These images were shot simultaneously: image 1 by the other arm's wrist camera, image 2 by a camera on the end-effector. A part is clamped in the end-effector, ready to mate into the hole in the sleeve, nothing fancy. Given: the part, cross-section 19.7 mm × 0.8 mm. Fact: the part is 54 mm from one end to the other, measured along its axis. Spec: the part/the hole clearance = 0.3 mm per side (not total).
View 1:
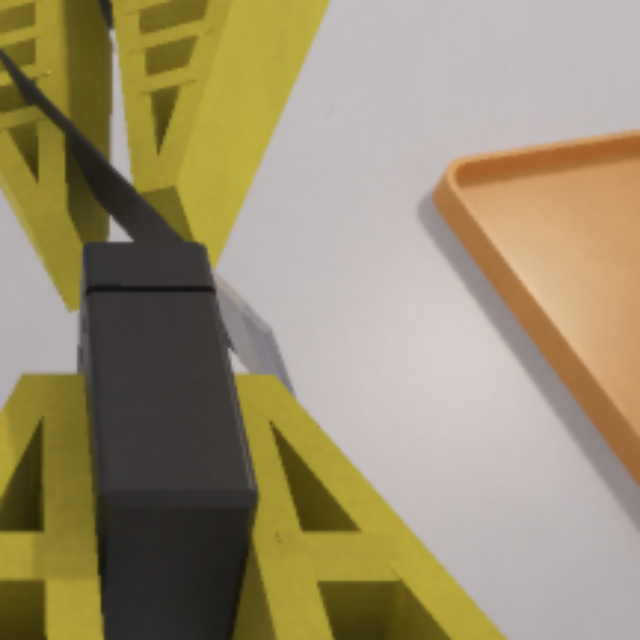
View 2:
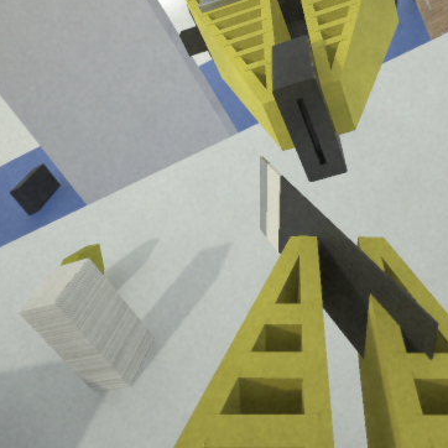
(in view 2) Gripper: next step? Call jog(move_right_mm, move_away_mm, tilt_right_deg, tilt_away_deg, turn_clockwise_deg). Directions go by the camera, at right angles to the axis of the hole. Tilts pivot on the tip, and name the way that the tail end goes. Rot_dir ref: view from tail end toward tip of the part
jog(12.9, -12.6, -27, 10, -23)
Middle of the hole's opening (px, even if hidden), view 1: [134, 366]
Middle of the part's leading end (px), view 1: [286, 381]
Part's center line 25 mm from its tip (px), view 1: [143, 227]
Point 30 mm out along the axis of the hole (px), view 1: [111, 161]
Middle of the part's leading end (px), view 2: [261, 193]
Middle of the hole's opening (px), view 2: [312, 133]
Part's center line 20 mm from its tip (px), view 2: [303, 240]
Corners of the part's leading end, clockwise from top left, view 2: [259, 157], [262, 156], [262, 227], [259, 228]
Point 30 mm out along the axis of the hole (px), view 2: [326, 233]
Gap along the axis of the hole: 6 mm
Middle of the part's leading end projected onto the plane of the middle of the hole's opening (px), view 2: [261, 177]
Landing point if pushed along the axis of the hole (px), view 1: [299, 430]
